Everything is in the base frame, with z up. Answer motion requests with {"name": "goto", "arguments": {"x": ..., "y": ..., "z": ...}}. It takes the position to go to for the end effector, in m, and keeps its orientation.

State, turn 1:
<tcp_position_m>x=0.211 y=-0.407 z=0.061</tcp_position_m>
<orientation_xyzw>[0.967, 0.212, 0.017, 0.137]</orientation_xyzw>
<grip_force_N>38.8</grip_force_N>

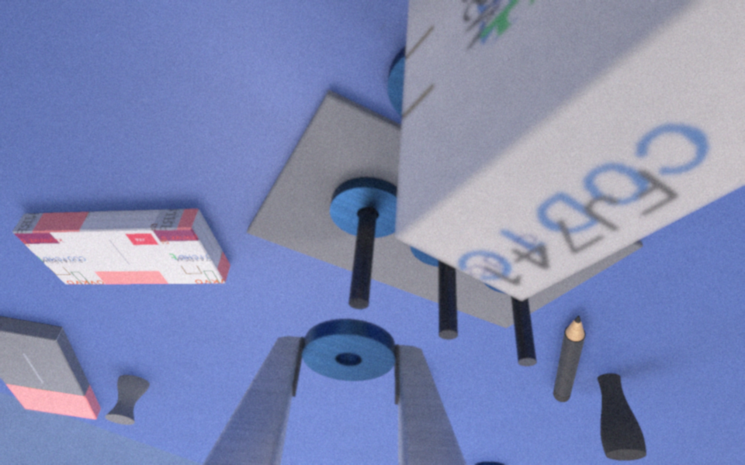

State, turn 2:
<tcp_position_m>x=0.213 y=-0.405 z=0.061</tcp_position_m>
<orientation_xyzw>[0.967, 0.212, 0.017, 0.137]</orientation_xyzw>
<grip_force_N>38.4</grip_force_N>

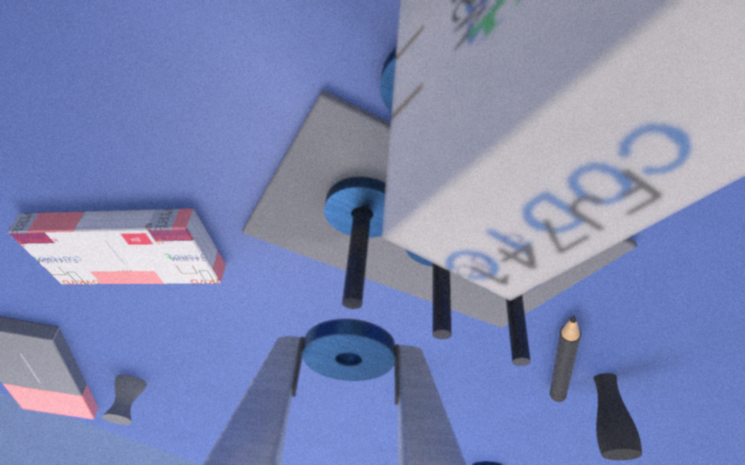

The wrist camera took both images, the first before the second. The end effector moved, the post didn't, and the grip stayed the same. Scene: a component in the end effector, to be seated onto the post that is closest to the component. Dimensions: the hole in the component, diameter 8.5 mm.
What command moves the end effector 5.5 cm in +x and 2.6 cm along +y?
{"name": "goto", "arguments": {"x": 0.268, "y": -0.379, "z": 0.061}}
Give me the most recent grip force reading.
38.4 N
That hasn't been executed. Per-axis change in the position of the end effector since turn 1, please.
x=0.002 y=0.002 z=0.000
